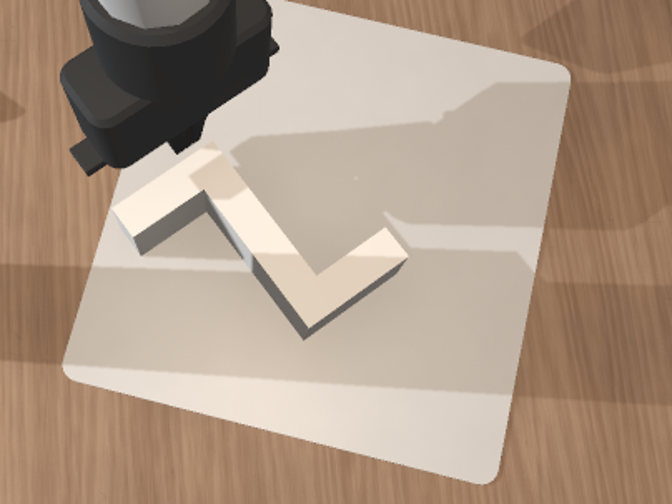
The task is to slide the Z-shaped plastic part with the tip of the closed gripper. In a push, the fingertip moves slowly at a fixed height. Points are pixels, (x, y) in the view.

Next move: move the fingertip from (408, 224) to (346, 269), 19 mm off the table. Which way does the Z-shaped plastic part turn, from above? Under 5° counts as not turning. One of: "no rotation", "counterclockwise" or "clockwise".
clockwise
